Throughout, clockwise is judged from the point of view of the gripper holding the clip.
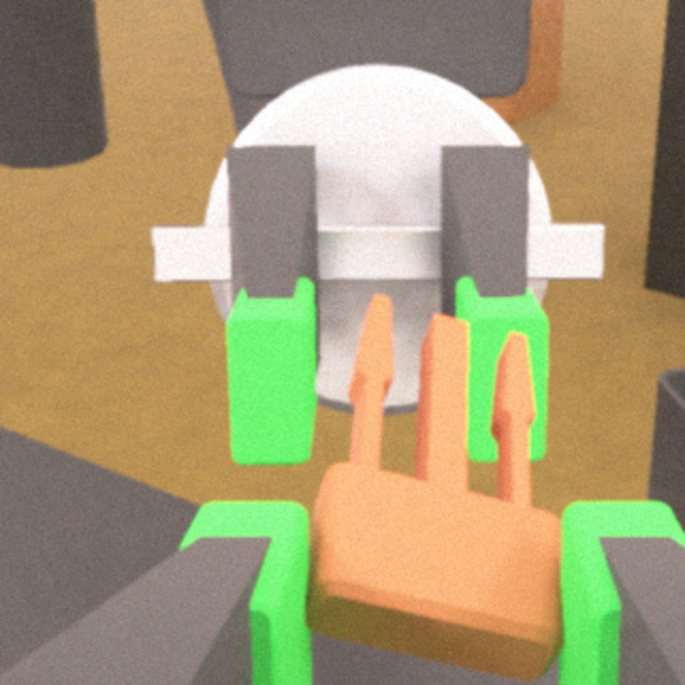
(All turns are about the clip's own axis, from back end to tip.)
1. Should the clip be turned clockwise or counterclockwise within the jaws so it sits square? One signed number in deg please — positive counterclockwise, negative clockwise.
18
